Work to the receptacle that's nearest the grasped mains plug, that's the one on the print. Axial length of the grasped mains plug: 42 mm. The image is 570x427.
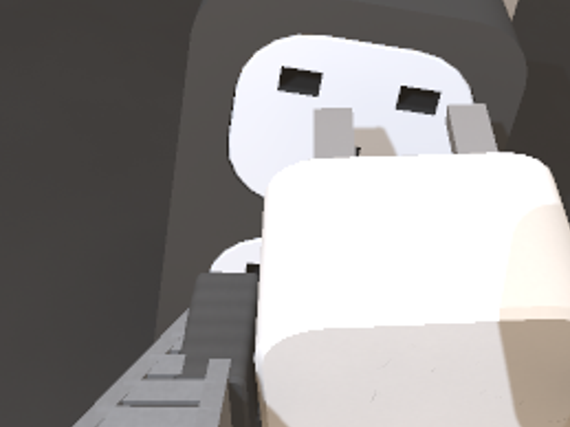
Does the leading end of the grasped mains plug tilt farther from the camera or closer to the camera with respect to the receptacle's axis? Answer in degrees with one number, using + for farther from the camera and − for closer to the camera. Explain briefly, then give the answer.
Leading end at [397, 152]
30 mm back along its center line: [417, 314]
If it were straight, that would be at [407, 291]
The difference has a component of 25.9 px farther from the camera
At about 5.26 px/mm, that's 25.9 / 5.26 = 4.9 mm
Its tail end leans asin(4.9 / 30) = 9° that way, so its leading end points closer to the camera
Final answer: -9
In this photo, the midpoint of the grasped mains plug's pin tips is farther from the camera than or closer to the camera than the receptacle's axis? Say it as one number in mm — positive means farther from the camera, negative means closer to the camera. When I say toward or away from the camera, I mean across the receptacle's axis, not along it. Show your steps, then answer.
Leading end at [397, 152], receptacle at [349, 133]
Gap along the axis ≈ 10.7 mm
Pushed straight in, it lands at [394, 115]
Its miss has a component of 16.0 px closer to the camera
Scale that way ≈ 4.42 px/mm
Offset = 16.0 / 4.42 = 3.6 mm
Final answer: -3.6
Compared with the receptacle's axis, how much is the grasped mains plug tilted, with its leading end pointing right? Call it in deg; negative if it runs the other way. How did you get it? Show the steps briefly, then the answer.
Leading end at [397, 152]
30 mm back along its center line: [417, 314]
If it were straight, that would be at [407, 291]
The difference has a component of 9.4 px right
At about 7.19 px/mm, that's 9.4 / 7.19 = 1.3 mm
Its tail end leans asin(1.3 / 30) = 2° that way, so its leading end points left
Final answer: -2
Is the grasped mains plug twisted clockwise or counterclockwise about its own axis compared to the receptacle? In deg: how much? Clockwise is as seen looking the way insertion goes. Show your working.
Across its leading end, its midline runs from [315, 155] to [477, 149]
Matched to the receptacle, that would run from [316, 144] to [475, 160]
So it's rolled about 10° counterclockwise
Final answer: 10 deg counterclockwise
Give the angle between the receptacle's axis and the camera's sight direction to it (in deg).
37
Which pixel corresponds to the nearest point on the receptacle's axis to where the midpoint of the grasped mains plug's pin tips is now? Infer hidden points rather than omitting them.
[349, 170]
